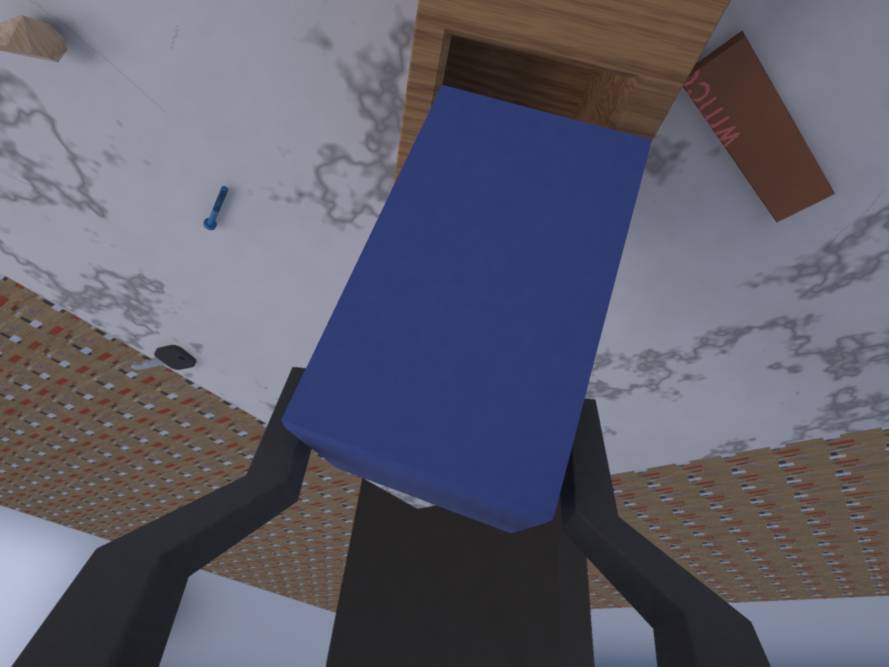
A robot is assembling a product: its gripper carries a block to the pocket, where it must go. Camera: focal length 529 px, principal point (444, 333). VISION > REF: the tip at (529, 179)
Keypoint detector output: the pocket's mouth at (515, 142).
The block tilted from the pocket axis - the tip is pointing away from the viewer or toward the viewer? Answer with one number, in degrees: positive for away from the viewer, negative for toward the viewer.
-14
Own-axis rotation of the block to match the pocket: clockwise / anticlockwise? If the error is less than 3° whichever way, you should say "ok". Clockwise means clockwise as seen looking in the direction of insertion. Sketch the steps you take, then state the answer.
Across its tip, its midline runs from (446, 156) to (615, 203)
Matched to the pocket, that would run from (447, 148) to (611, 210)
So it's rolled about 7° anticlockwise
Final answer: Clockwise
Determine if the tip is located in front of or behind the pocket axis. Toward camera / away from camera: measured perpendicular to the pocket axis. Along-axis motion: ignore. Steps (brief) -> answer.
Tip at (529, 179), pocket at (515, 142)
Gap along the axis ≈ 25.3 mm
Pushed straight in, it lands at (528, 126)
Its miss has a component of 15.3 px toward the viewer
Scale that way ≈ 3.16 px/mm
Offset = 15.3 / 3.16 = 4.8 mm
Final answer: In front
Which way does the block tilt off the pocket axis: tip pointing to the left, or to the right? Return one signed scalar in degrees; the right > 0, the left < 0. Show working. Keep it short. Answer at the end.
Tip at (529, 179)
50 mm back along its center line: (467, 351)
If it were straight, that would be at (531, 331)
The difference has a component of 66.8 px to the left
At about 4.78 px/mm, that's 66.8 / 4.78 = 14.0 mm
Its back end leans asin(14.0 / 50) = 16° that way, so its tip points to the right
Final answer: 16
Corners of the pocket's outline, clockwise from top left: (450, 38), (630, 81), (563, 221), (422, 191)
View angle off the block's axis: 51°
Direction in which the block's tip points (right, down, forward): [0.33, -0.87, 0.36]
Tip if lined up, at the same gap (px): (514, 195)
